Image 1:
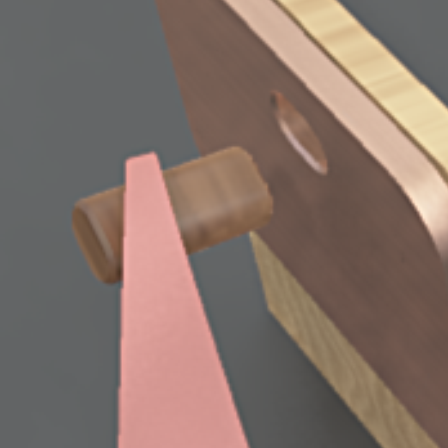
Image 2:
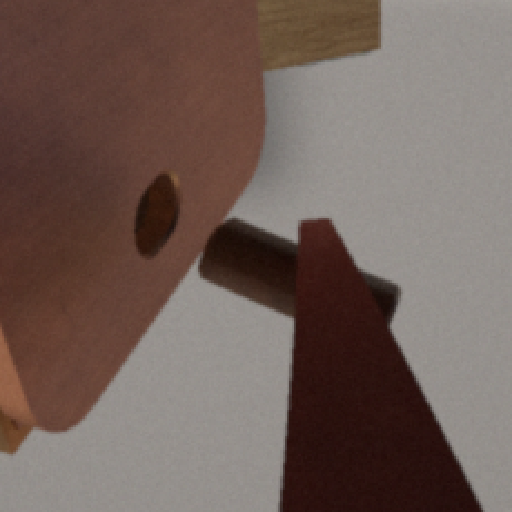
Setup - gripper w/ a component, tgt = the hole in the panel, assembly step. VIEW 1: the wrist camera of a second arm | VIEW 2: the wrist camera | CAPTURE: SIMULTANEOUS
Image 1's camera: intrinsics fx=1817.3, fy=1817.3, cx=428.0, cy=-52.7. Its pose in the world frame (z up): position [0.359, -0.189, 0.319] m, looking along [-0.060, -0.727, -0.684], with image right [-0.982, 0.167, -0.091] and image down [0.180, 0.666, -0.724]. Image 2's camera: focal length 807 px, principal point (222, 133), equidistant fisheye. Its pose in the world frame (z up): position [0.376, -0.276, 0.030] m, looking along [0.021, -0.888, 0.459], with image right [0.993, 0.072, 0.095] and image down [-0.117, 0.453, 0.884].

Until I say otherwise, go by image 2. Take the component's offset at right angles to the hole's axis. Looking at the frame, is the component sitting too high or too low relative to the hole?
Too low
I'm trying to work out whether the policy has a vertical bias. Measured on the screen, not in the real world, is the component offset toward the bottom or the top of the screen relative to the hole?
Bottom
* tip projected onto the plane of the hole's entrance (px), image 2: (145, 234)
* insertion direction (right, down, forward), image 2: [-0.92, -0.10, 0.37]
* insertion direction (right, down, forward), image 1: [0.81, -0.46, 0.38]
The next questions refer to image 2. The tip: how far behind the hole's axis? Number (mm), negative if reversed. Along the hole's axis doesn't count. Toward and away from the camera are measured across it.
-3.6
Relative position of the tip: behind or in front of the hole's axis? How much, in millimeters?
3.6 mm in front
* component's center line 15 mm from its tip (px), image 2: (305, 284)
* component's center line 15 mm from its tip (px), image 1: (169, 215)
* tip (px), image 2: (213, 245)
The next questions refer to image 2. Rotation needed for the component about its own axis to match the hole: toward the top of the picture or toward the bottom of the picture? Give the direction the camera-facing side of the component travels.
down
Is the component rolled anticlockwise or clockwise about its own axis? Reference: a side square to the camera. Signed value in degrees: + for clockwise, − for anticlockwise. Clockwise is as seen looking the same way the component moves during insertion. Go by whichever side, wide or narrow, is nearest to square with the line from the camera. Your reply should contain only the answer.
-18
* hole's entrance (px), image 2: (158, 213)
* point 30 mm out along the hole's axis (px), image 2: (340, 240)
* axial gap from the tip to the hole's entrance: 11.6 mm
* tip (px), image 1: (253, 184)
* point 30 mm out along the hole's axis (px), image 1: (136, 227)
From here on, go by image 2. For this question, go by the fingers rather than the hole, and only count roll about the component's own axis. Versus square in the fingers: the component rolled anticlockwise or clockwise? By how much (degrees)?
24 deg clockwise
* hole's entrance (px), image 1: (298, 131)
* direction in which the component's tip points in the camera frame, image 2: [-0.90, -0.36, 0.24]
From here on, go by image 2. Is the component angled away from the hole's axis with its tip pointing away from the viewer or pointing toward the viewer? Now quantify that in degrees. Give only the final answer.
10 deg toward
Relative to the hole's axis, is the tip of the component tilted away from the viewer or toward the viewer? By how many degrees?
10 deg toward
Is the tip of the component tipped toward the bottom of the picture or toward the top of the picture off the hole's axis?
up
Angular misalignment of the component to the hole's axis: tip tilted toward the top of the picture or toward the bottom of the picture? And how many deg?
14 deg up
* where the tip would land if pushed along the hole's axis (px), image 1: (315, 147)
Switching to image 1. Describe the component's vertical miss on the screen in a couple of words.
Too far down
